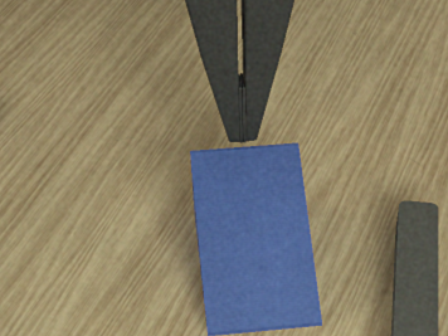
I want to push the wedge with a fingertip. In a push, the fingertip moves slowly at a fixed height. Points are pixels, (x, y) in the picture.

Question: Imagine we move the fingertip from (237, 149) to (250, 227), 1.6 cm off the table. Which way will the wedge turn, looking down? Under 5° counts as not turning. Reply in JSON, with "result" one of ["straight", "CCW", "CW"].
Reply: {"result": "straight"}
